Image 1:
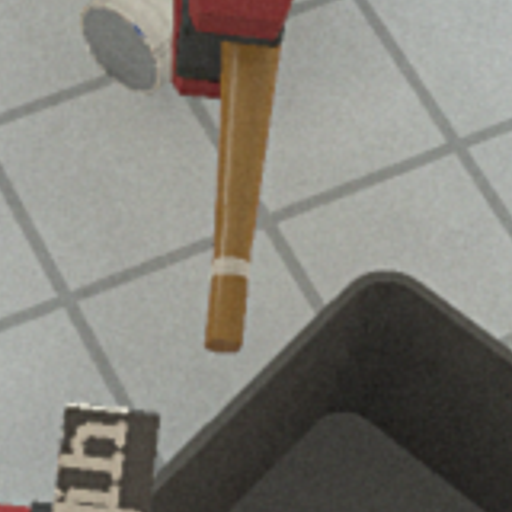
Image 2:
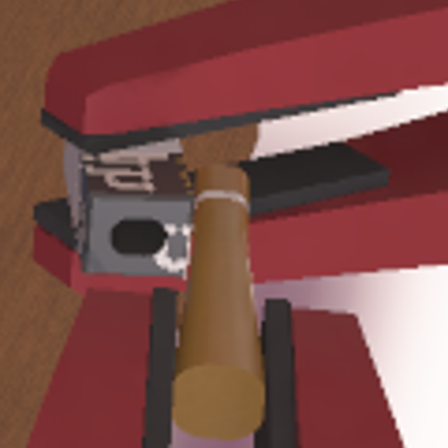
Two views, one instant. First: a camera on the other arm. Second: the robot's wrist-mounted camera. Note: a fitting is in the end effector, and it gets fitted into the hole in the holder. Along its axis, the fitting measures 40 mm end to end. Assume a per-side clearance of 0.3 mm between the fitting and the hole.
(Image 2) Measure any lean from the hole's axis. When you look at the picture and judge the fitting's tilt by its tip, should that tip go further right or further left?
The tip should go further left.

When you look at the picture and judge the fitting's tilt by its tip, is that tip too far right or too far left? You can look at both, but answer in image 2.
The tip is too far right.

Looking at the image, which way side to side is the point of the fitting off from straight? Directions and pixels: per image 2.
Right

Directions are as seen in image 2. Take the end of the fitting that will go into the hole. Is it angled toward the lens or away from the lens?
Away from the lens

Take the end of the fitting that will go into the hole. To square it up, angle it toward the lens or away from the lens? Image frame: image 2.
Toward the lens

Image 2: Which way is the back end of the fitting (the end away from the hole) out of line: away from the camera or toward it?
Toward it

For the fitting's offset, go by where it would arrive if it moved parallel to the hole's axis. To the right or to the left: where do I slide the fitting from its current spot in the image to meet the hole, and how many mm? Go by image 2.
To the left, 8.4 mm

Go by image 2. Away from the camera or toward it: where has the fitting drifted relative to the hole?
Toward it

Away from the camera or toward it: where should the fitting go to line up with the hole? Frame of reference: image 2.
Away from it
